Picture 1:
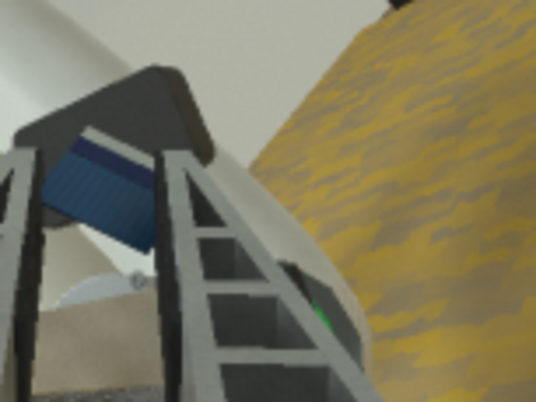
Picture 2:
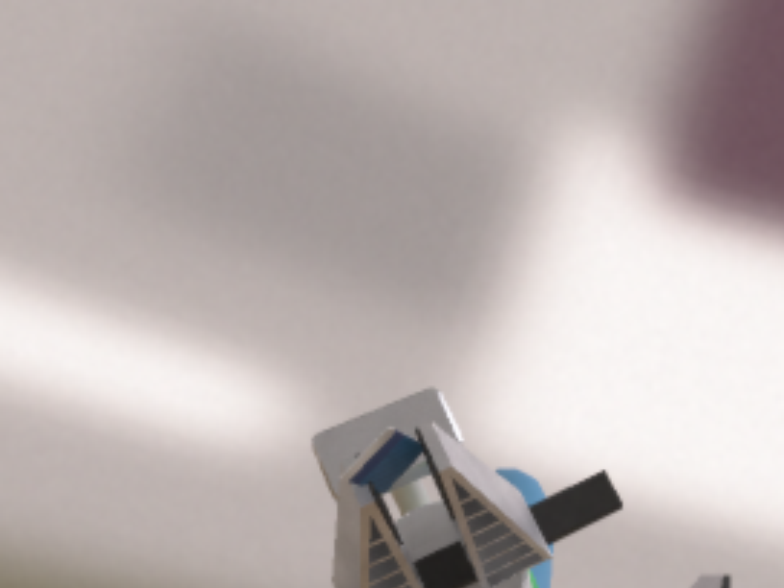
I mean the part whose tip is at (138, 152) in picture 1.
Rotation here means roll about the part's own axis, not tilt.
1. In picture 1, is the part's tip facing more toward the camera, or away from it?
Away
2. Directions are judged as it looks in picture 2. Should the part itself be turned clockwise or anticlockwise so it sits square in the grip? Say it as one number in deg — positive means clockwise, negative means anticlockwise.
20
